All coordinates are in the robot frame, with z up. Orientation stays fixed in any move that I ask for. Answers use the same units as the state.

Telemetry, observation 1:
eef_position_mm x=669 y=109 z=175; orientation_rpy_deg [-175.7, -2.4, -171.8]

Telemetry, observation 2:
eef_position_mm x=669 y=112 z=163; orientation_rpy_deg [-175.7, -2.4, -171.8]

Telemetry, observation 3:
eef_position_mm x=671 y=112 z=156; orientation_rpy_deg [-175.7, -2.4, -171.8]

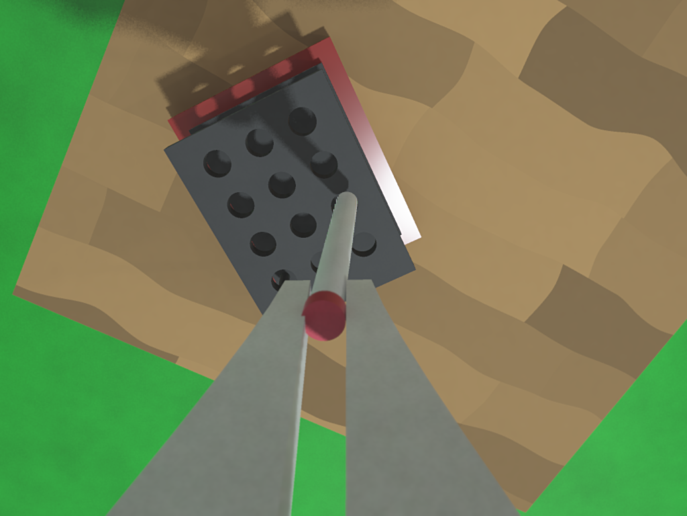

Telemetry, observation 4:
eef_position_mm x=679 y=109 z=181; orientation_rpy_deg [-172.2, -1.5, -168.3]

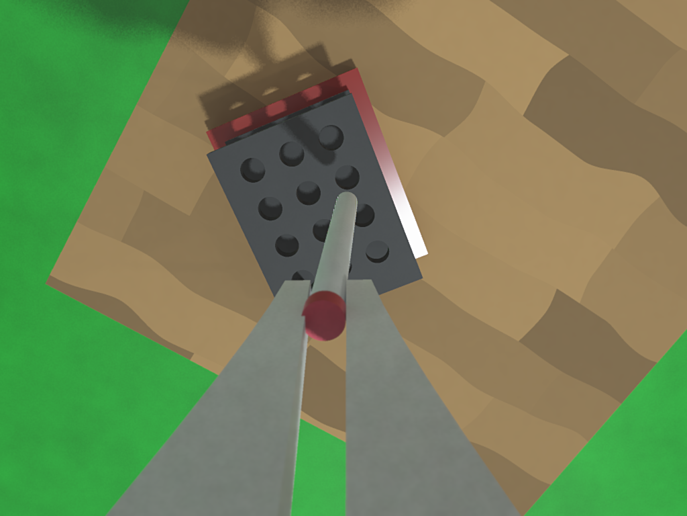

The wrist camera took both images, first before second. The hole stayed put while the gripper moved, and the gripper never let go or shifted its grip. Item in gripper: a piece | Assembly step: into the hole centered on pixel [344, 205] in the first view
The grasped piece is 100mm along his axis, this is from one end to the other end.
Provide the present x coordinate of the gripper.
679
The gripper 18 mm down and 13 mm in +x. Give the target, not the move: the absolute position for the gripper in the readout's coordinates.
x=692 y=109 z=163
